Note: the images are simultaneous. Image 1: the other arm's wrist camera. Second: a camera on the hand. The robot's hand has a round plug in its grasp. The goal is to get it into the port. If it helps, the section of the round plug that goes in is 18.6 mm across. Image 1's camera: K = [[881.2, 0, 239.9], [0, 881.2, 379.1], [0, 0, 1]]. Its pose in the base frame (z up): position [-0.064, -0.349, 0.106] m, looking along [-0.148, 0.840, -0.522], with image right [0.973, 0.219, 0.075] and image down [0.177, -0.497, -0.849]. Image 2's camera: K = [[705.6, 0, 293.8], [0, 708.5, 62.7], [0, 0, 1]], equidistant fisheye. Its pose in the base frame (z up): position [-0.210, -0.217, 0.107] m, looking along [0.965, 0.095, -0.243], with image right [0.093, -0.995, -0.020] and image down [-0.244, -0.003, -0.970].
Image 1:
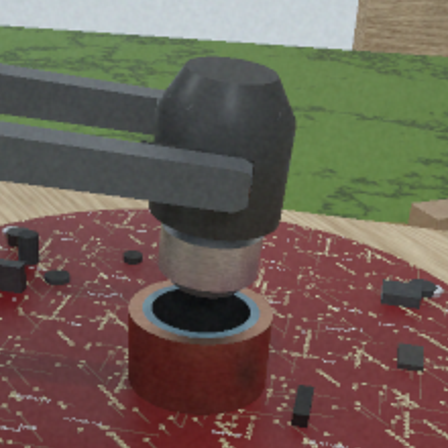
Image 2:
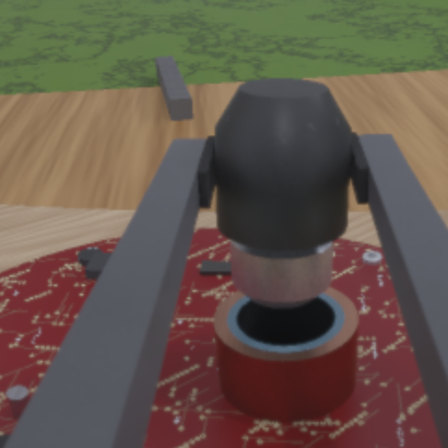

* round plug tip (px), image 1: (206, 280)
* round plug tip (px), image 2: (281, 290)
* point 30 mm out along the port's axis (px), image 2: (281, 172)
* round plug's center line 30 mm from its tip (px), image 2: (283, 137)
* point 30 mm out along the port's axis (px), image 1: (210, 153)
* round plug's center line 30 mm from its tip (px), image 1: (225, 123)
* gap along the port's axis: 0.0057 m
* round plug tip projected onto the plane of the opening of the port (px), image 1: (204, 307)

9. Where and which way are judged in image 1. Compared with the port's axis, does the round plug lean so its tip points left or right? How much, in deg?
left, 3 deg

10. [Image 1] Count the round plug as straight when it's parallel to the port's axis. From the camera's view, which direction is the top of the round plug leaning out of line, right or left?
Right

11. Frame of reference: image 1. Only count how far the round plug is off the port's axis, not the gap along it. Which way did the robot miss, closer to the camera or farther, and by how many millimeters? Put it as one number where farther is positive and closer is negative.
+0.6 mm

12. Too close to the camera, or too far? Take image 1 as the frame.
Too far.

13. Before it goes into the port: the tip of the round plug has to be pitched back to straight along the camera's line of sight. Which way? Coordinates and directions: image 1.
Toward the lens
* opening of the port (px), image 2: (285, 317)
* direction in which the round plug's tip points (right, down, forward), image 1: [-0.13, 0.82, 0.56]

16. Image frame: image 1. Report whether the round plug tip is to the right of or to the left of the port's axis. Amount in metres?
right, 0.0006 m
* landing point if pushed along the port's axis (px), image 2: (282, 315)
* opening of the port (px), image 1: (201, 309)

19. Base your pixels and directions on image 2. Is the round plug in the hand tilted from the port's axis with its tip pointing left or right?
left

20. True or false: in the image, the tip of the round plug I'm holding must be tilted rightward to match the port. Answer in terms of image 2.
True
